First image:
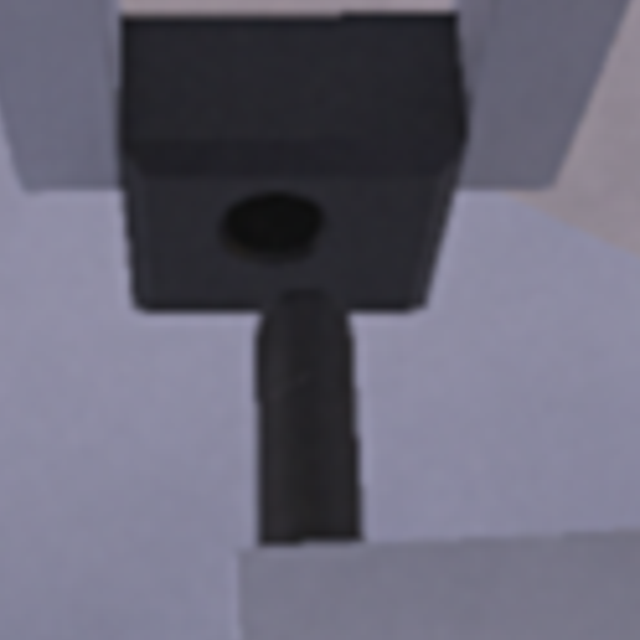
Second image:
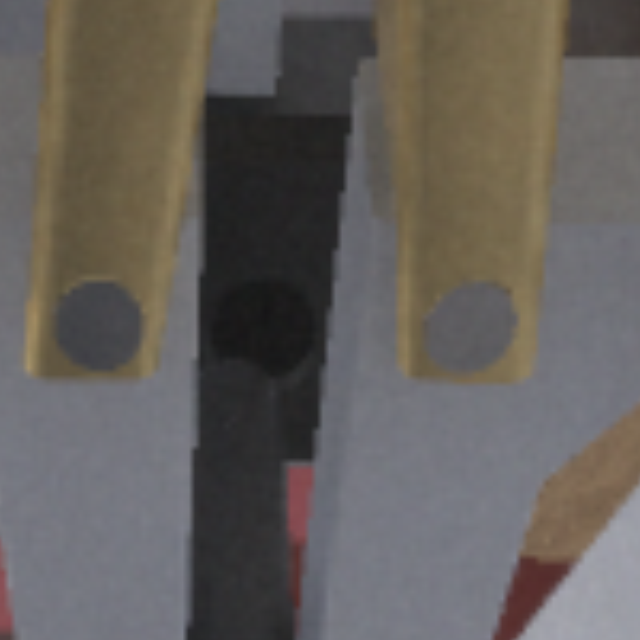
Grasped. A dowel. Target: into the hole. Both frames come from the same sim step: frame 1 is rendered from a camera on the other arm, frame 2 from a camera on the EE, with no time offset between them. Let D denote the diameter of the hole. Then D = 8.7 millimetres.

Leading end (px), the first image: [302, 297]
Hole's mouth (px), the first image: [273, 229]
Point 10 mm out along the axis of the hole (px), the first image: [276, 326]
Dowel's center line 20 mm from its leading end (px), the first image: [309, 514]
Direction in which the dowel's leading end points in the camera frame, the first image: [0.00, -0.92, 0.40]
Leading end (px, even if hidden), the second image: [230, 386]
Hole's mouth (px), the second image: [263, 338]
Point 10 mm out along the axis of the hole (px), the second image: [266, 416]
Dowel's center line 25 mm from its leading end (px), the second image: [236, 606]
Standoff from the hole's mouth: 9.2 mm
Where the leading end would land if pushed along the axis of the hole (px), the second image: [228, 313]
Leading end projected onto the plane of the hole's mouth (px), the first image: [299, 207]

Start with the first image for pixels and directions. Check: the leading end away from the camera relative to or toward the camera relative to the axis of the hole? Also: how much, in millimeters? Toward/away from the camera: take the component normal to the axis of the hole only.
Toward, 2.8 mm

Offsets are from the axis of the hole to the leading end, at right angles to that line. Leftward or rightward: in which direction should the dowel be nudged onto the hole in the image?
Leftward

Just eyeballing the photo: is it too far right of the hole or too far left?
It's too far right.

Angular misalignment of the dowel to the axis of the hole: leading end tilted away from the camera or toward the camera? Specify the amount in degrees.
0°

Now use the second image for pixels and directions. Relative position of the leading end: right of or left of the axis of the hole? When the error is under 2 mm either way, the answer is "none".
Left

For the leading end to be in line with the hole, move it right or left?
Right
